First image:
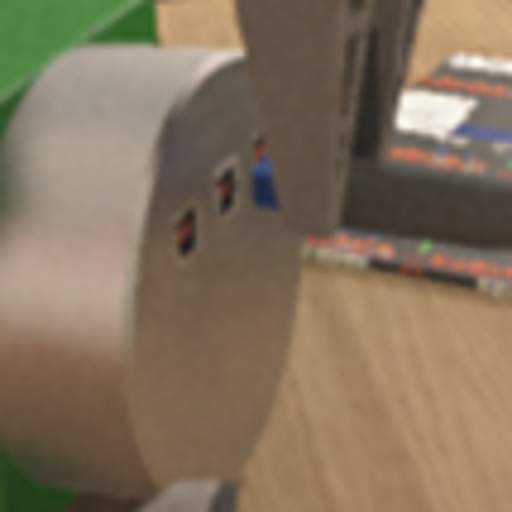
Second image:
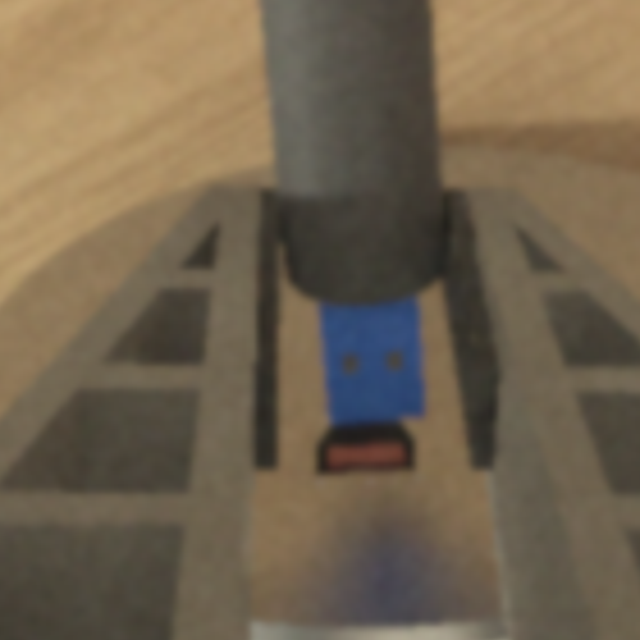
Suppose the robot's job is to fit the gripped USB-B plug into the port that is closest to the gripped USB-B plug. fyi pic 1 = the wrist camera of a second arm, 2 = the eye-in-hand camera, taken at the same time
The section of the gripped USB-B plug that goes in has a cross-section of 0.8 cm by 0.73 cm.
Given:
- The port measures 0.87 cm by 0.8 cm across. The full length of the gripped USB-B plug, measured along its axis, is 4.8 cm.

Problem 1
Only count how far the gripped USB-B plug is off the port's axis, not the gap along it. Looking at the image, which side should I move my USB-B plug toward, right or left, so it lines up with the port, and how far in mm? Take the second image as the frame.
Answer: Left, 1.2 mm
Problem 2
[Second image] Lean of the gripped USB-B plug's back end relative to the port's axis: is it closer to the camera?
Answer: No
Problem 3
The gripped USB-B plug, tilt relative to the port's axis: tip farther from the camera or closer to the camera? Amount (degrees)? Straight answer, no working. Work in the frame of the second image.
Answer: Closer, 3 degrees
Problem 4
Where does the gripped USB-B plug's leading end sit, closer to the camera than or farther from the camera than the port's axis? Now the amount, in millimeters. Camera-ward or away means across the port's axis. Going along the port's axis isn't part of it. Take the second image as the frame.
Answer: Closer, 3.1 mm
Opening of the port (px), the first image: (226, 191)
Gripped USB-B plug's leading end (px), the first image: (258, 181)
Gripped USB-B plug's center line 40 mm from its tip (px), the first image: (478, 212)
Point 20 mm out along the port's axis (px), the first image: (331, 200)
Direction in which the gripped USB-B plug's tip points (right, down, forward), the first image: [-0.96, -0.19, 0.19]
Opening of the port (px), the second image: (365, 446)
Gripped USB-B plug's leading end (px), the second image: (376, 399)
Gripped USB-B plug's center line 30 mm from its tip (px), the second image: (350, 63)
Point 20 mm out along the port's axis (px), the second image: (350, 245)
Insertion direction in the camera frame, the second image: [0.07, 0.86, 0.50]
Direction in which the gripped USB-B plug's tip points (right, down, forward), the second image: [0.08, 0.89, 0.46]
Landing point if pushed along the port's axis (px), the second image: (380, 466)
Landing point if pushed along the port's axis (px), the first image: (222, 178)
